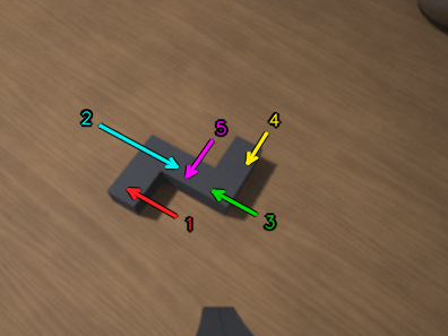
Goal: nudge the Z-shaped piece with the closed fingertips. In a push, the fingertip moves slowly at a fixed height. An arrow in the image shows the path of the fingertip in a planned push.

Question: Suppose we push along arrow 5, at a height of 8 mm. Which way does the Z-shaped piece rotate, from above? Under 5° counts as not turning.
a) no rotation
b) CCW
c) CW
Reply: a
